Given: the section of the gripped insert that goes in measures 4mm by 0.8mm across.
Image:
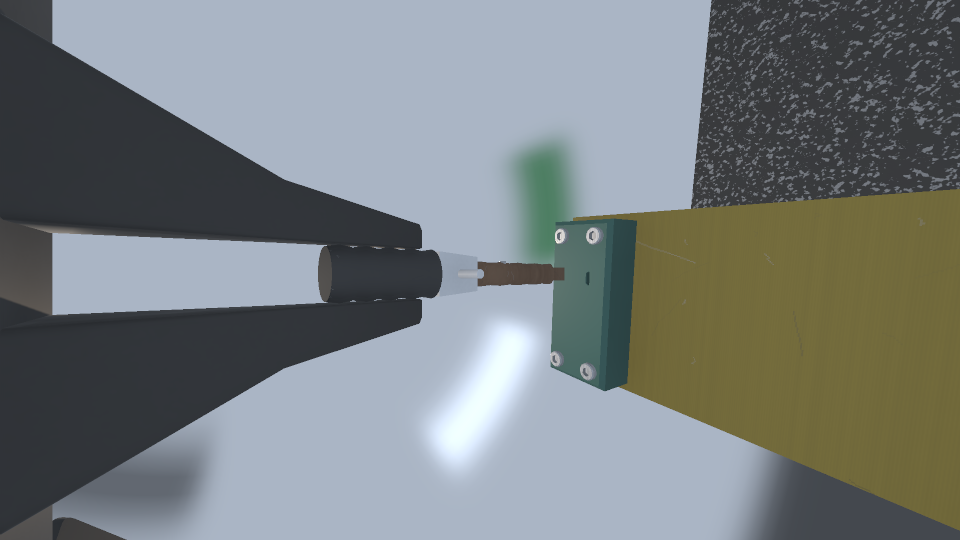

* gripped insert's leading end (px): (563, 273)
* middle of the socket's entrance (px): (587, 278)
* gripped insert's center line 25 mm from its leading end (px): (508, 273)
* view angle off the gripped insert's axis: 35°
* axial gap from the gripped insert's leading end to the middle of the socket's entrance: 1.3 cm
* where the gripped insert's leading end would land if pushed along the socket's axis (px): (591, 272)
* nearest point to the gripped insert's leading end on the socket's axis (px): (559, 280)
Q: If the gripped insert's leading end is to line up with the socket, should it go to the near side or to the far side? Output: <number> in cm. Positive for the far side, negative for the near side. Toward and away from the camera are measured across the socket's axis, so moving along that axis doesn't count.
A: 0.2
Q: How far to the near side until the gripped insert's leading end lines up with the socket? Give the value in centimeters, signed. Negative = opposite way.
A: -0.2
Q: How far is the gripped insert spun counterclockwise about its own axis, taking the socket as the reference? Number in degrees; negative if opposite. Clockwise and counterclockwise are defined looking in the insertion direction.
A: 5
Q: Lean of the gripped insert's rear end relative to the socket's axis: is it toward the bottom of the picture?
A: no
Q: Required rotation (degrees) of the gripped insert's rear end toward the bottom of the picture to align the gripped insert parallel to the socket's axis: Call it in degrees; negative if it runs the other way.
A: 2
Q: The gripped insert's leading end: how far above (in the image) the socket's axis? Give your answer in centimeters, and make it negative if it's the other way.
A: 0.2
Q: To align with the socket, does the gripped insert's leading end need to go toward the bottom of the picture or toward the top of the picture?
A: down
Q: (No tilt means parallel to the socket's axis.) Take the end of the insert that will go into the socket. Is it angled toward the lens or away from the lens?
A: Away from the lens
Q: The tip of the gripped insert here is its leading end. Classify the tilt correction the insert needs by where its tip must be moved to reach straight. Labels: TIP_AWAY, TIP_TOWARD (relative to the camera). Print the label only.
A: TIP_TOWARD
